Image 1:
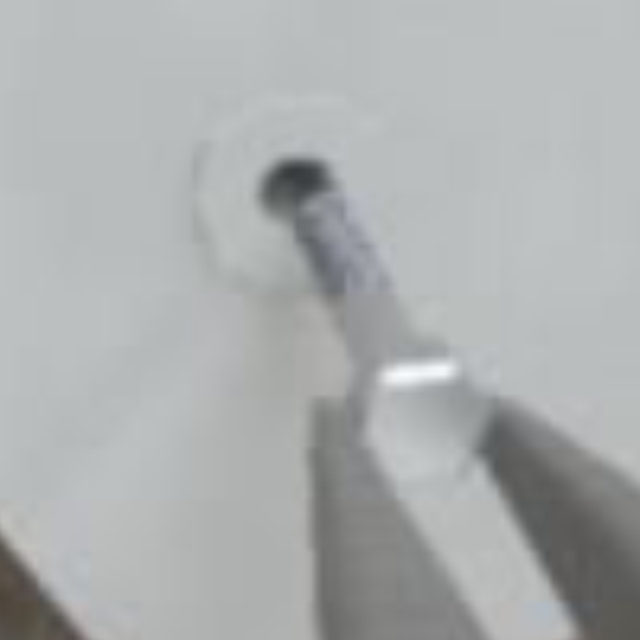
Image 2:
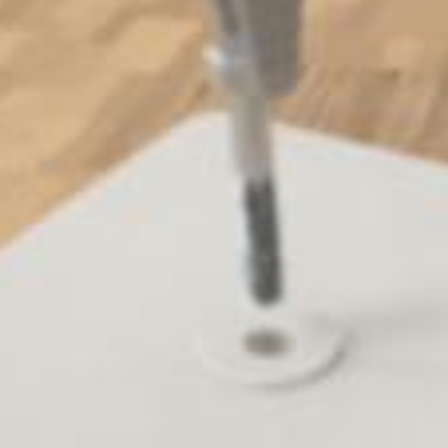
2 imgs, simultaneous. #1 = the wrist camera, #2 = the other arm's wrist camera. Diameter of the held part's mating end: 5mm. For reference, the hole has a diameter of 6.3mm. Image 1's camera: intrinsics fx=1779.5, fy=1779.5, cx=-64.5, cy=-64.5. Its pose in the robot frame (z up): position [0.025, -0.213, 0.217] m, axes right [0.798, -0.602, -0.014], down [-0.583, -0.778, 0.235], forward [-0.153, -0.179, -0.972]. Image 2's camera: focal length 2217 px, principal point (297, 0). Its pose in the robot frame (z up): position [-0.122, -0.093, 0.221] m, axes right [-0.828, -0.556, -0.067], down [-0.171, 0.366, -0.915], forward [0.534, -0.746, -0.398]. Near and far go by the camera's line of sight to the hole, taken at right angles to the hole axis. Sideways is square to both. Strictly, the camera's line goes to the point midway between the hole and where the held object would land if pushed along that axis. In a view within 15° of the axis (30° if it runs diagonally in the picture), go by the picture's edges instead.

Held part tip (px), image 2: (265, 297)
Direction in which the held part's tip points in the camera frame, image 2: [0.07, 0.91, 0.40]
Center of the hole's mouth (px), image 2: (271, 340)
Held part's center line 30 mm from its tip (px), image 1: (414, 409)
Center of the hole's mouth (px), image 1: (299, 196)

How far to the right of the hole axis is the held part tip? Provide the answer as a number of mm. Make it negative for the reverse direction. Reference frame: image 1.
0.7
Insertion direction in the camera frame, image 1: [0.01, -0.24, 0.97]
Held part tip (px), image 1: (320, 221)
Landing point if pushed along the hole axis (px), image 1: (307, 195)
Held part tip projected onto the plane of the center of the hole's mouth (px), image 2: (268, 337)
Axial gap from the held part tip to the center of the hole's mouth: 5.5 mm
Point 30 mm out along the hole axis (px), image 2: (252, 112)
